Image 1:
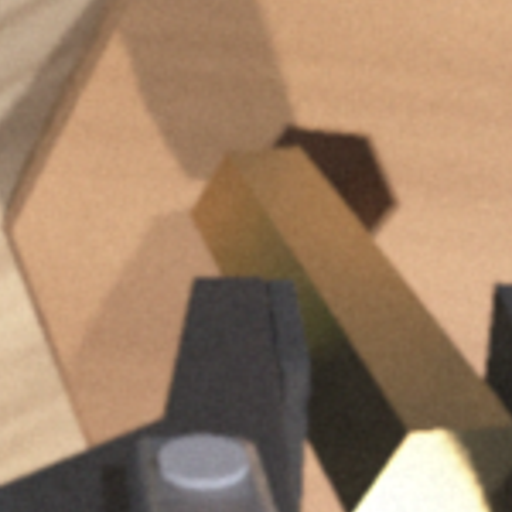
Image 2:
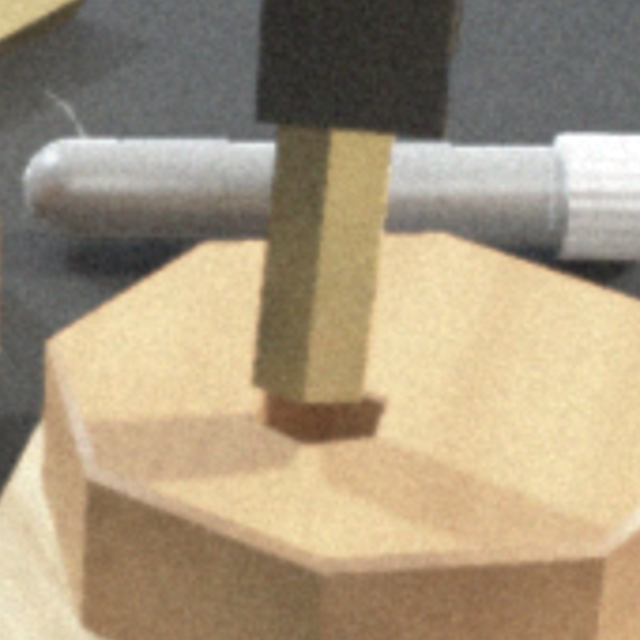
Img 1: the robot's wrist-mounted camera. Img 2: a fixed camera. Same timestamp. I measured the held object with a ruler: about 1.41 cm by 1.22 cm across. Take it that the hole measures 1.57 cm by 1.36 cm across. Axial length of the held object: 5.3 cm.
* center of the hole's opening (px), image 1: (318, 196)
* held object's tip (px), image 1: (261, 209)
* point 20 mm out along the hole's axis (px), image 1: (339, 272)
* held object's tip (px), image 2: (309, 382)
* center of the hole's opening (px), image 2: (319, 408)
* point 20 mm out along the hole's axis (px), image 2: (330, 248)
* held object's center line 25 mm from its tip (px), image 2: (332, 162)
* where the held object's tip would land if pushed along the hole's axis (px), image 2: (305, 435)
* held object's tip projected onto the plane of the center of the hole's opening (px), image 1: (257, 186)
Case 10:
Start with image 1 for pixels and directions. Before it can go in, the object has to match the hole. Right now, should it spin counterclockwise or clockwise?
clockwise
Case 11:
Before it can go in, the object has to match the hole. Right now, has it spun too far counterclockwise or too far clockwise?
counterclockwise
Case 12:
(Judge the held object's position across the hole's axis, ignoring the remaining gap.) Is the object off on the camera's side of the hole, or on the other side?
the camera's side
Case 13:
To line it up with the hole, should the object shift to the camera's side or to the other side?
the other side
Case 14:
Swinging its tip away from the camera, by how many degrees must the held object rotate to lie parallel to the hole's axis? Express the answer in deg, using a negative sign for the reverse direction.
4
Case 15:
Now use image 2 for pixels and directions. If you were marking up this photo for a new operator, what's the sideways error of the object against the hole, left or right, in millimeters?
Left, 1 mm
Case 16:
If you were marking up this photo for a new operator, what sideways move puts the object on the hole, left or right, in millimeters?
Right, 1 mm
